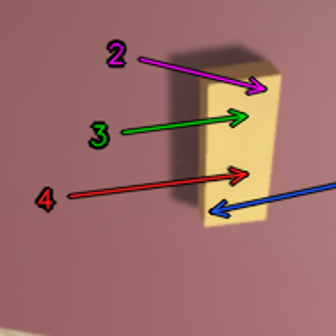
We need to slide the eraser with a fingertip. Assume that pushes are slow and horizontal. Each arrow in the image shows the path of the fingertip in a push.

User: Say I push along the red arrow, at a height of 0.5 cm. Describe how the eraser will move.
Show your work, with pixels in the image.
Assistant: The push goes from (69, 196) to (245, 174).
In the image, it goes mostly right.
The center of mass is at (234, 149).
The push's line passes below the center of mass.
Pushing right, below the center of mass, turns it counterclockwise.
Answer: It slides, and turns counterclockwise by about 35° (seen from above).
